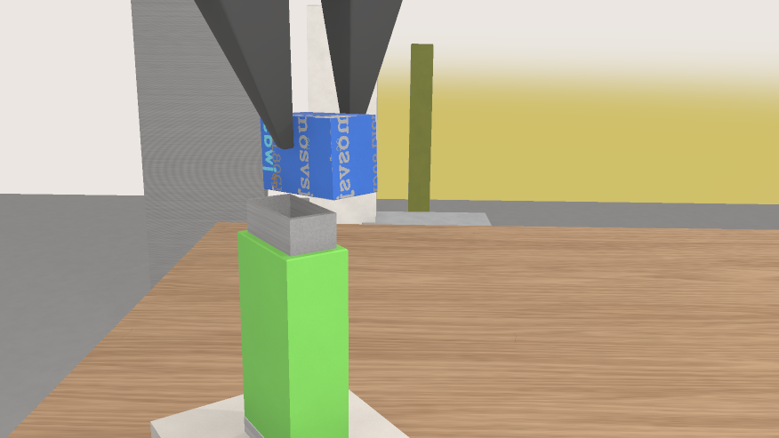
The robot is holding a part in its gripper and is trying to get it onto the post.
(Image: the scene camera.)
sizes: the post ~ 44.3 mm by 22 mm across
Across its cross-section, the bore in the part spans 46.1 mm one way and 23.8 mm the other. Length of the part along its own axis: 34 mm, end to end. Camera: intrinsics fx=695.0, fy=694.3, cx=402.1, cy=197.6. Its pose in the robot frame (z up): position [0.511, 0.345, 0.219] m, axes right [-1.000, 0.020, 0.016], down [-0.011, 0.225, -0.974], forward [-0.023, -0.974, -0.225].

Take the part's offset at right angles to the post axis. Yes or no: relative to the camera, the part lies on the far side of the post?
Yes
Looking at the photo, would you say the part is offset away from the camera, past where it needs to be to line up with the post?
Yes
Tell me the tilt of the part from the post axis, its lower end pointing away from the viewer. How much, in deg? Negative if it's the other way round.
-3
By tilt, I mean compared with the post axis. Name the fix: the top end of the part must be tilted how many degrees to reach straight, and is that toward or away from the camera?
3 degrees toward the camera
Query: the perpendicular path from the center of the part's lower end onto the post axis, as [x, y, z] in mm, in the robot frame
[12.5, 7.0, 0.0]
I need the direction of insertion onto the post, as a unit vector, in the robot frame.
[0.00, 0.00, -1.00]
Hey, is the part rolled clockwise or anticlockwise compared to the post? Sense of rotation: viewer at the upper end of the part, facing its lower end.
anticlockwise
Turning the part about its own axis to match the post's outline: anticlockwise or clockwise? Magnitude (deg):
12 degrees clockwise
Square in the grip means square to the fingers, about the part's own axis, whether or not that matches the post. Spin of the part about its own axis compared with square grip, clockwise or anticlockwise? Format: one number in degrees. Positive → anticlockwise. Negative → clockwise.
+12
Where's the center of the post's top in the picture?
[289, 205]
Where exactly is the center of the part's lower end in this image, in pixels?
[319, 190]
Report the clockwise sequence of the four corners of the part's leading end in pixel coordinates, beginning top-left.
[263, 189], [307, 181], [377, 192], [333, 200]
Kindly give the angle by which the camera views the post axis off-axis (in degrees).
76
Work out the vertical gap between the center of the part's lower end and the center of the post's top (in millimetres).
5.5
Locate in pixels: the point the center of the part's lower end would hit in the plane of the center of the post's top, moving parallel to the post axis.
[319, 202]
